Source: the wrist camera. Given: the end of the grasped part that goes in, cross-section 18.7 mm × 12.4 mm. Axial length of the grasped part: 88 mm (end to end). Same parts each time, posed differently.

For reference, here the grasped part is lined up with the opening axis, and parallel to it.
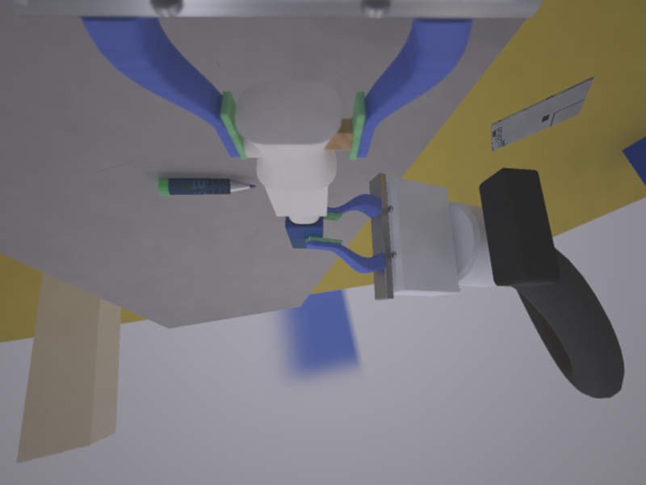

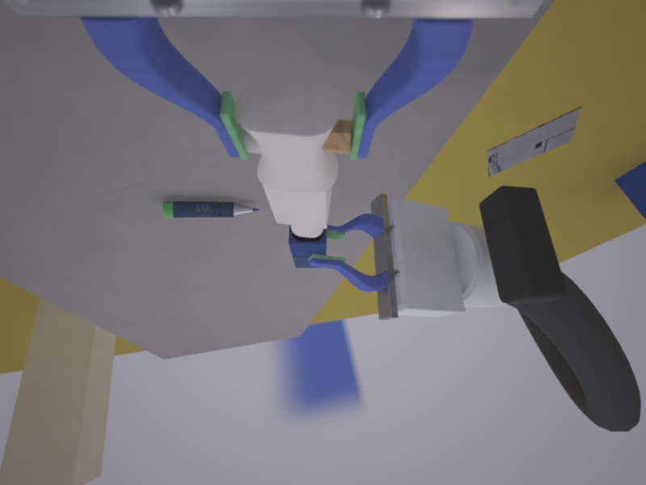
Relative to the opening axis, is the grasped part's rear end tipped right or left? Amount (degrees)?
left, 1°
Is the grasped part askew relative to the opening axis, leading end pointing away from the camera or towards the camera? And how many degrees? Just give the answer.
towards, 2°
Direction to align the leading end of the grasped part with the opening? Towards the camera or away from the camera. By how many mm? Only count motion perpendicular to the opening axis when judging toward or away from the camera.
away, 0.1 mm
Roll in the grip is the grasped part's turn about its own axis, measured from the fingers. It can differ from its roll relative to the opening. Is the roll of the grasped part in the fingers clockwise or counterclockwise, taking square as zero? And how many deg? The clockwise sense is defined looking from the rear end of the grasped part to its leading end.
clockwise, 8°
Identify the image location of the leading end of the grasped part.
x=307, y=227
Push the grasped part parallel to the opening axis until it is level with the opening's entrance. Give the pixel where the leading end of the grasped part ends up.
x=307, y=231
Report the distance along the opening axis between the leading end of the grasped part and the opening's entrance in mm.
4.9 mm

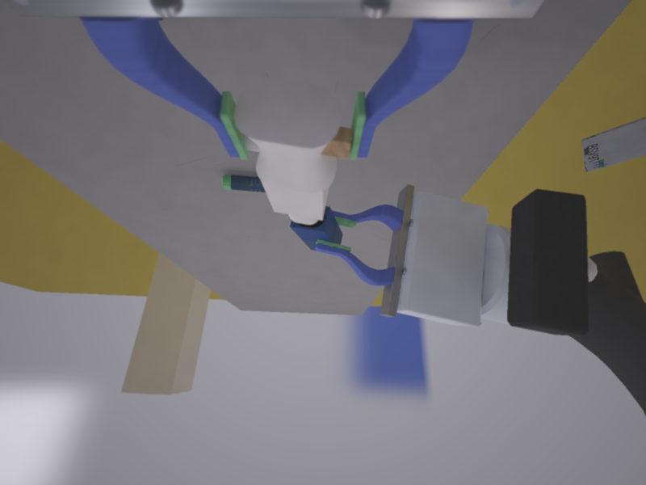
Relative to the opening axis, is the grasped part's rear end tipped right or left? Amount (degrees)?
right, 13°
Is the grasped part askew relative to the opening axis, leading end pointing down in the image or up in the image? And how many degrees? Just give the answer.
up, 3°
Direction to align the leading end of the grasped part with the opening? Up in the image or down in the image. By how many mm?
up, 1.1 mm
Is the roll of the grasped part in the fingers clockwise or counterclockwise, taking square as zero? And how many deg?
clockwise, 11°
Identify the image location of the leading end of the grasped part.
x=304, y=214
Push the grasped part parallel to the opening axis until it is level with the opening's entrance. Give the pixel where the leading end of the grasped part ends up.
x=307, y=218
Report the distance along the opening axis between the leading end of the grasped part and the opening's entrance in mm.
6.8 mm

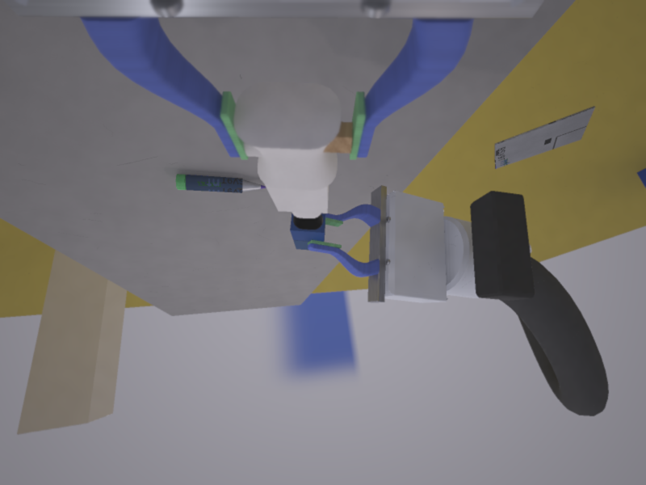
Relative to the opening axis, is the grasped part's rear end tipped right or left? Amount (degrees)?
left, 1°
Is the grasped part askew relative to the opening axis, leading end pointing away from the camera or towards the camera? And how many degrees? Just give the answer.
away, 3°
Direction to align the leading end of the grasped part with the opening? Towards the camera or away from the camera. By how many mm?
towards, 0.2 mm
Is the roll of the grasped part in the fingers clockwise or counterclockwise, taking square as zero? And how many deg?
clockwise, 3°
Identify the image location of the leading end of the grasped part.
x=306, y=208
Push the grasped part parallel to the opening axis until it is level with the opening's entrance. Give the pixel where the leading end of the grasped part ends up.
x=308, y=219
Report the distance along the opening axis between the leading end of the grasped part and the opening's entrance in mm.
19.1 mm

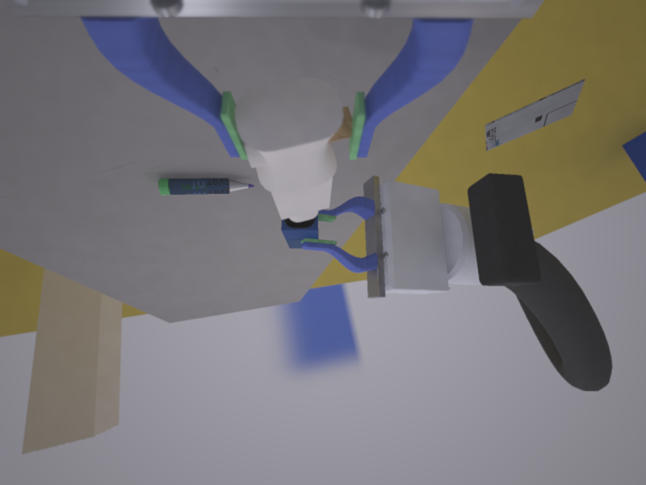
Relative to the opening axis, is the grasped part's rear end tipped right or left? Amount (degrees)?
right, 1°
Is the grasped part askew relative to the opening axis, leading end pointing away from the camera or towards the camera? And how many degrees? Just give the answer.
away, 1°
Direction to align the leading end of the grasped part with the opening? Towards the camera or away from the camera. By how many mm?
towards, 0.3 mm
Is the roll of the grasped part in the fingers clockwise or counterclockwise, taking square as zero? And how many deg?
counterclockwise, 15°
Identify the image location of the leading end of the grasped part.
x=303, y=211
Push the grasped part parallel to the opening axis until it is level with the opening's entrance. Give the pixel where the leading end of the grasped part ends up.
x=303, y=216
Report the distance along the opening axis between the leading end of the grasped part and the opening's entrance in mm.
8.8 mm

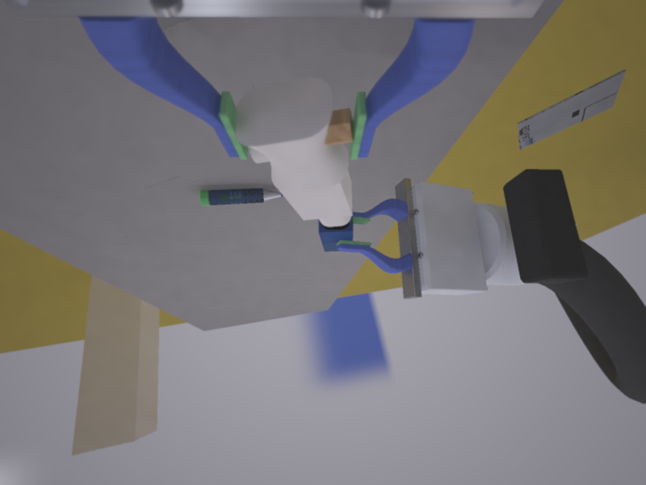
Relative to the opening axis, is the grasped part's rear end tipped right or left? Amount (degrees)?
left, 8°
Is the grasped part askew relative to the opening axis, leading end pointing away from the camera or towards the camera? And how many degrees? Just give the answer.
towards, 2°
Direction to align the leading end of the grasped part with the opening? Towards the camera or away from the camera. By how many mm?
away, 4.9 mm
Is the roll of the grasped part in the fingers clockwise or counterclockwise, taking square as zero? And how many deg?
0°
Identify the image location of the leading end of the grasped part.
x=335, y=216
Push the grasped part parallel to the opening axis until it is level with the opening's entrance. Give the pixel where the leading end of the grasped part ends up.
x=336, y=226
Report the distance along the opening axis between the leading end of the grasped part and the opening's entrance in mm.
18.2 mm

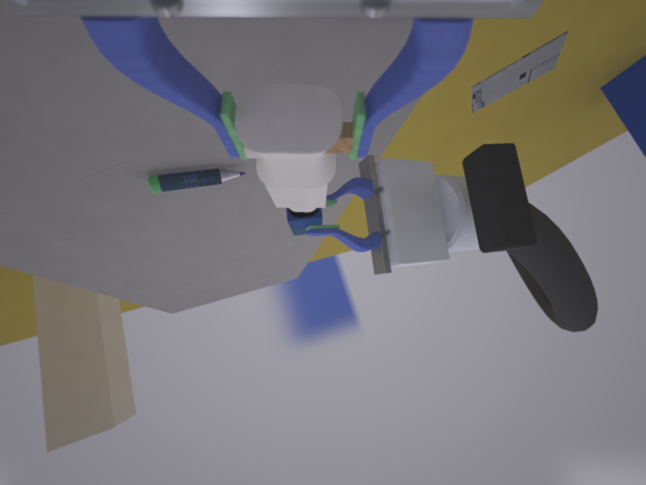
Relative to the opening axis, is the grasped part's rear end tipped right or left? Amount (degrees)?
0°
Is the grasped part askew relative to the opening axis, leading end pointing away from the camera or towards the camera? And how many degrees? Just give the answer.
0°
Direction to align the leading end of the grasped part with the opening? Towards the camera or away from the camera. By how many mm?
away, 0.2 mm
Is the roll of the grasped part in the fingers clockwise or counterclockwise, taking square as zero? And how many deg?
0°
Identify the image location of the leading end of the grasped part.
x=303, y=202
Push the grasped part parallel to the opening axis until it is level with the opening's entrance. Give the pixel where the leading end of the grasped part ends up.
x=303, y=207
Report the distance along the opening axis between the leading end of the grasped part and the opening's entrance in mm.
10.8 mm

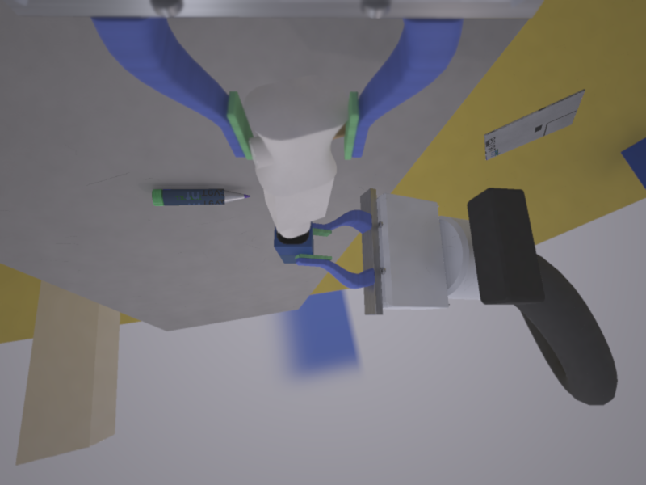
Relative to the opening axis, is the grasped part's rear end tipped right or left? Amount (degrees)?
right, 8°
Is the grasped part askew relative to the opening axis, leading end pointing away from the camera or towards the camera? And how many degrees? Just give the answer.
towards, 5°
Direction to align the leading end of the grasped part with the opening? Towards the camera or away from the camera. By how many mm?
towards, 1.5 mm
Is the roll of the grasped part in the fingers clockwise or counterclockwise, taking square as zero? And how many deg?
counterclockwise, 23°
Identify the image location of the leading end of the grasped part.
x=294, y=227
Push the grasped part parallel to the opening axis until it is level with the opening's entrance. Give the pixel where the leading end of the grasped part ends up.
x=295, y=230
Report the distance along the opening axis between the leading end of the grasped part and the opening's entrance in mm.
5.7 mm
